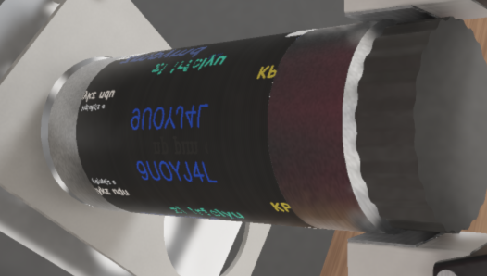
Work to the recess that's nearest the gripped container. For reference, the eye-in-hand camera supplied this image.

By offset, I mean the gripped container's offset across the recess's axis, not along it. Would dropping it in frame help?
No
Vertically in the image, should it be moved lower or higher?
Higher
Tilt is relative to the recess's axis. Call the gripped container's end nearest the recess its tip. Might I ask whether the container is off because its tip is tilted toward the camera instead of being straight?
No
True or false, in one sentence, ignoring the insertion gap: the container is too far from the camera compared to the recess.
False, it is not too far from the camera.
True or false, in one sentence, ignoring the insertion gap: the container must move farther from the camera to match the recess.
True, it must move farther from the camera.
